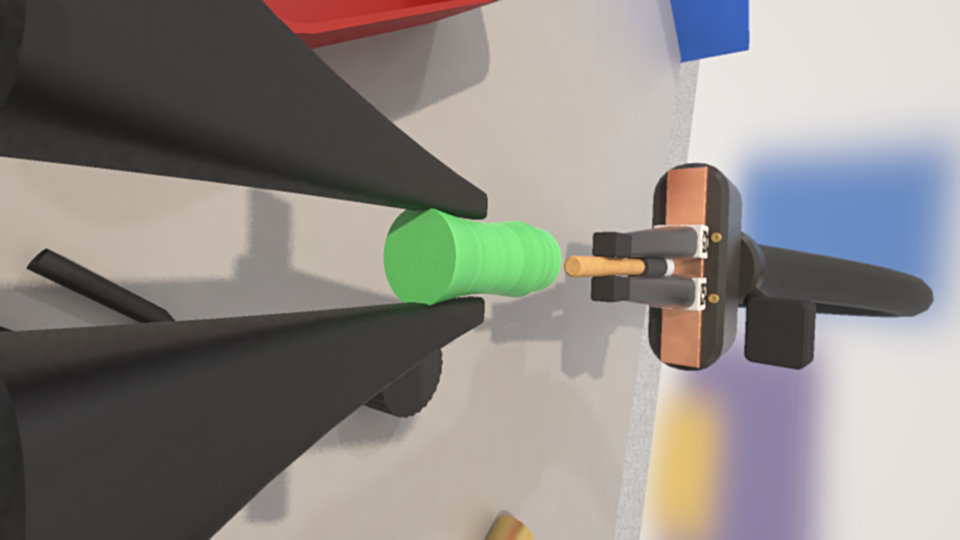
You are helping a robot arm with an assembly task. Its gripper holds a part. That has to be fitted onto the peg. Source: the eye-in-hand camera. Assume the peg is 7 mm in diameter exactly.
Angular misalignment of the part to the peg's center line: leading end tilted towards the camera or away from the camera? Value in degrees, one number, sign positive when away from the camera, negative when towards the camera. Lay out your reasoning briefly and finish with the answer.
If it were straight, the part would be seen about 30° from end-on
It's seen about 30° from end-on
Its tail end leans 30 - 30 = 0°
Answer: 0

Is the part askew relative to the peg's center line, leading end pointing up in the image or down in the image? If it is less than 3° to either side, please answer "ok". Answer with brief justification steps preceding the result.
Leading end at (532, 259)
30 mm back along its center line: (463, 257)
If it were straight, that would be at (463, 257)
The difference has a component of 0.0 px up in the image
At about 4.56 px/mm, that's 0.0 / 4.56 = 0.0 mm
Its tail end leans asin(0.0 / 30) = 0° that way
Answer: ok

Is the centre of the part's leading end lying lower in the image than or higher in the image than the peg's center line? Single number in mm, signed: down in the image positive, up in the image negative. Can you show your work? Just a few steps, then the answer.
Leading end at (532, 259), peg at (572, 266)
Gap along the axis ≈ 25.3 mm
Pushed straight on, it lands at (573, 260)
Its miss has a component of 5.6 px up in the image
Scale that way ≈ 3.13 px/mm
Offset = 5.6 / 3.13 = 1.8 mm
Answer: -1.8

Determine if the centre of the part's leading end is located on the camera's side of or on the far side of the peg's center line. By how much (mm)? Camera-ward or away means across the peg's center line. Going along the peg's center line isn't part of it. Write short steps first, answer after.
Leading end at (532, 259), peg at (572, 266)
Gap along the axis ≈ 25.3 mm
Pushed straight on, it lands at (573, 260)
Its miss has a component of 0.1 px towards the camera
Scale that way ≈ 2.89 px/mm
Offset = 0.1 / 2.89 = 0.0 mm
Answer: 0.0 mm
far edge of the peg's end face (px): (565, 266)
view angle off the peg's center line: 25°
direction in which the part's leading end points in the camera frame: [0.60, 0.00, 0.80]
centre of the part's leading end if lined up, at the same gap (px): (532, 266)
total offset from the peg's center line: 1.8 mm
